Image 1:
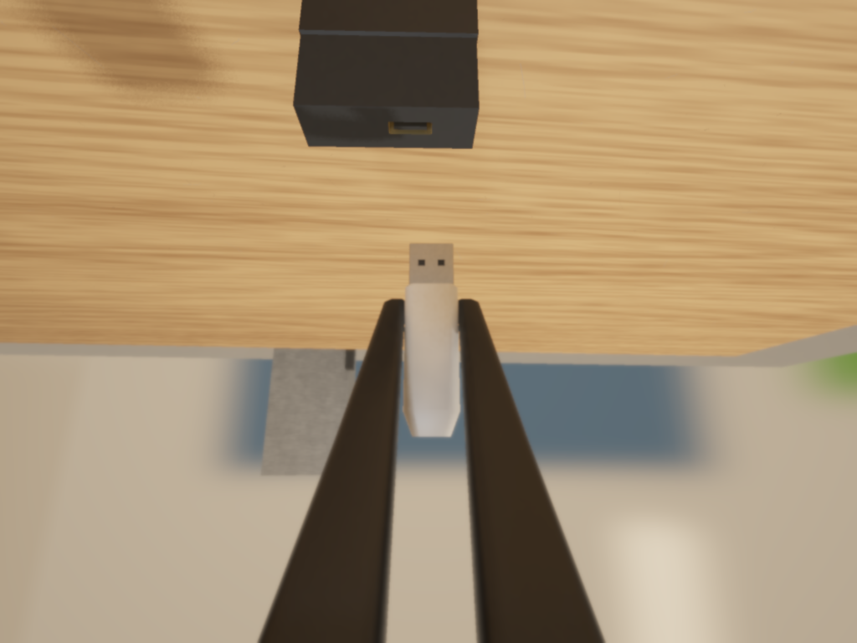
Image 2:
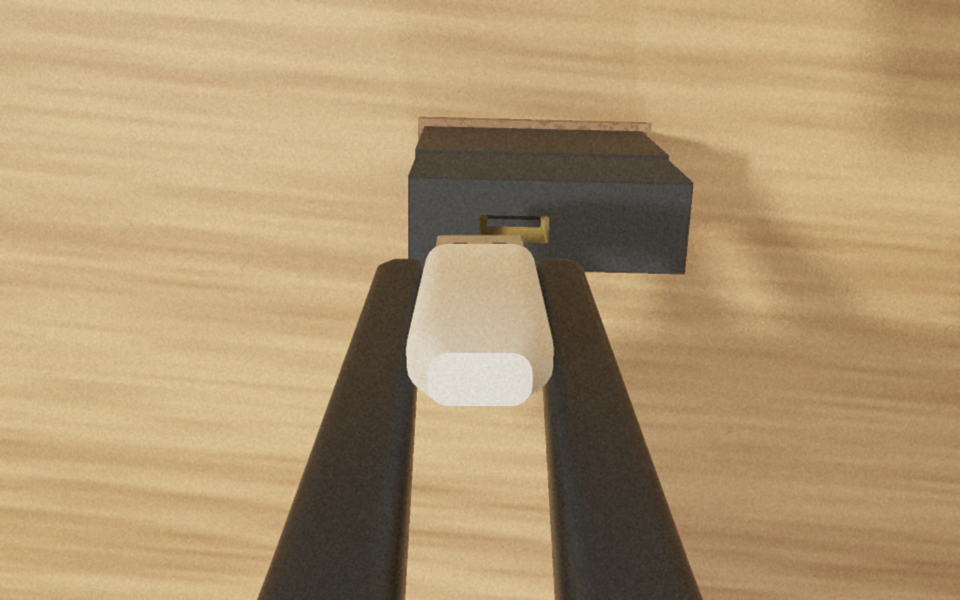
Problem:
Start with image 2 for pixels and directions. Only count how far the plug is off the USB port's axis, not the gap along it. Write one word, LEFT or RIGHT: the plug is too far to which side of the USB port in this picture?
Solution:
LEFT
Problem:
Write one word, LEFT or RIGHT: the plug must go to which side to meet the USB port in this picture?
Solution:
RIGHT
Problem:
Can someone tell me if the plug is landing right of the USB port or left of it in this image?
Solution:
It's landing left of it.
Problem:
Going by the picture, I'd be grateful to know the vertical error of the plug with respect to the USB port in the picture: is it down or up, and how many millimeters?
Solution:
Up, 5.5 mm
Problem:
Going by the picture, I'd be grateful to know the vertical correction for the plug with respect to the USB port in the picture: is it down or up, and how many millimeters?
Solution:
Down, 5.5 mm
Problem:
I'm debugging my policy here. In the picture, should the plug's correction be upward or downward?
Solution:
Downward
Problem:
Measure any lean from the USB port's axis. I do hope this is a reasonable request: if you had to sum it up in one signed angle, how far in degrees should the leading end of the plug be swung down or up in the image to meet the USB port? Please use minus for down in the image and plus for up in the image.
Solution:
+2.0°
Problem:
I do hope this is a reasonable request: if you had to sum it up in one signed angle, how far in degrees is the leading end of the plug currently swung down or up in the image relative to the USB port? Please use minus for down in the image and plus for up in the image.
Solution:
-2.0°
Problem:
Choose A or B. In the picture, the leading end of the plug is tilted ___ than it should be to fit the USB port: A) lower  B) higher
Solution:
A
